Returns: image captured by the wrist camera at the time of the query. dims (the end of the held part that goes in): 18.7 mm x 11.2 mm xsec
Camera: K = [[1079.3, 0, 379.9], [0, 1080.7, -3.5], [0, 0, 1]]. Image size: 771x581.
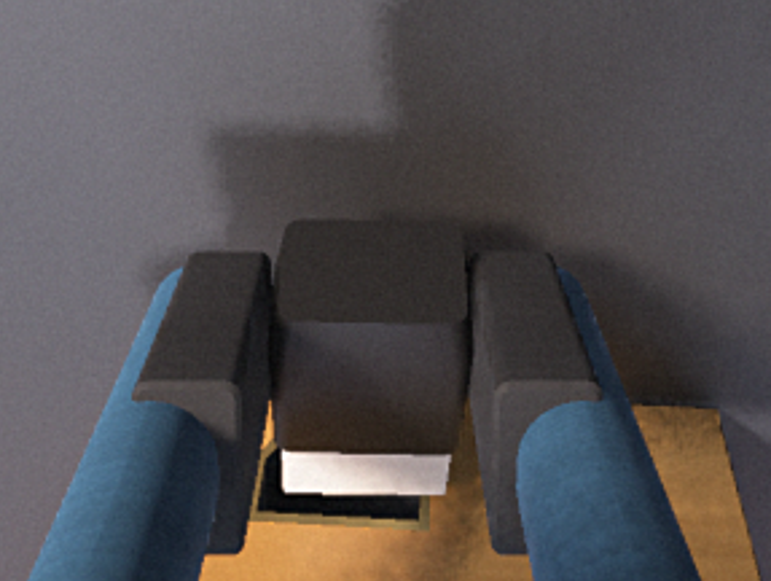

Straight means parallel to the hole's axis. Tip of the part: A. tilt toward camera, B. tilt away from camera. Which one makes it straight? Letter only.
A
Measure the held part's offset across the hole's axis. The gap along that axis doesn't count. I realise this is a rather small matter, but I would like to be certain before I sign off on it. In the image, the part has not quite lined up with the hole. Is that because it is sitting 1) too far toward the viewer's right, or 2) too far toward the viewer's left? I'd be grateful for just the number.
1
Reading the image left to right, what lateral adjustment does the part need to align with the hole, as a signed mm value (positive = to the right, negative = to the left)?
-2.9 mm
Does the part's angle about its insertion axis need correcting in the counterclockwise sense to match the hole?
No.
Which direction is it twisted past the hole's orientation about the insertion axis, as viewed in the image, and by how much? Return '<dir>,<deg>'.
counterclockwise,3
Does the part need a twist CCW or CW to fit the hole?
It needs a 3° twist CW.
